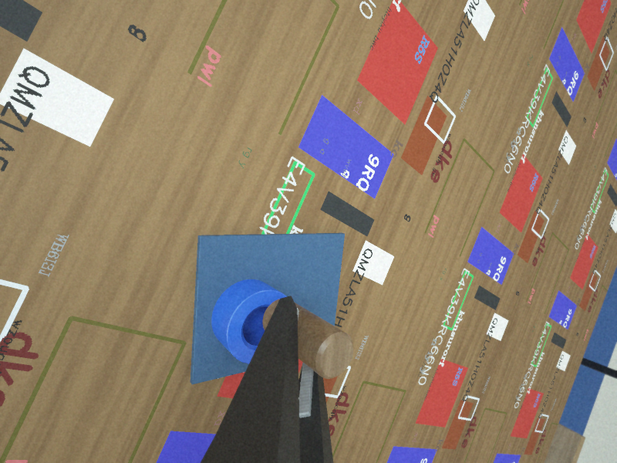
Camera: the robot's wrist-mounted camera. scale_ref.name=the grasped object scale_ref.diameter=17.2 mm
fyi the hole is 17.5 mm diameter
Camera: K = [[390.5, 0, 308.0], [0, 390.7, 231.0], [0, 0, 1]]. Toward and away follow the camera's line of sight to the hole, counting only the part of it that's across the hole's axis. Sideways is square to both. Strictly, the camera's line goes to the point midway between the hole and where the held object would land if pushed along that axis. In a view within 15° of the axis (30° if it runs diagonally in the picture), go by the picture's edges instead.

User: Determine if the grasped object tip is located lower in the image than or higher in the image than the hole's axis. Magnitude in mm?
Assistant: 7.6 mm higher
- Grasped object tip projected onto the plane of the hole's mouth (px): [277, 315]
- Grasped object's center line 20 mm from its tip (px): [304, 334]
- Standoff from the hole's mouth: 1.1 mm
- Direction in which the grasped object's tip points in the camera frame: [-0.57, -0.17, 0.80]
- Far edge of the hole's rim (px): [276, 336]
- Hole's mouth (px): [263, 327]
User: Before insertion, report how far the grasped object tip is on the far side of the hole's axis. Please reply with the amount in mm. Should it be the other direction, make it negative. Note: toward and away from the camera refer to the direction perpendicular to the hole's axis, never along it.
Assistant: 2.4
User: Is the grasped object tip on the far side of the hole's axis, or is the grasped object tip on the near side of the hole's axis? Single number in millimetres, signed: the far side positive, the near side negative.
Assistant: 2.4
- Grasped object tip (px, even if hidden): [278, 316]
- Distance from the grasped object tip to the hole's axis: 8.0 mm
